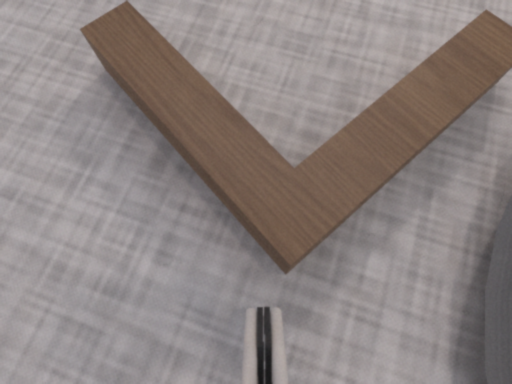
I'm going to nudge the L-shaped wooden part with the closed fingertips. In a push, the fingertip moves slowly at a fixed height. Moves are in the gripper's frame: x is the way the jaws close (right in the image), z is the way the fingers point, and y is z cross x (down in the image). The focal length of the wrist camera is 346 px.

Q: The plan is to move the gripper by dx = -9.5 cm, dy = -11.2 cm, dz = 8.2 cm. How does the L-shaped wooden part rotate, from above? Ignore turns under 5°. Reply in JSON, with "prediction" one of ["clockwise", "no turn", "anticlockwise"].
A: {"prediction": "no turn"}
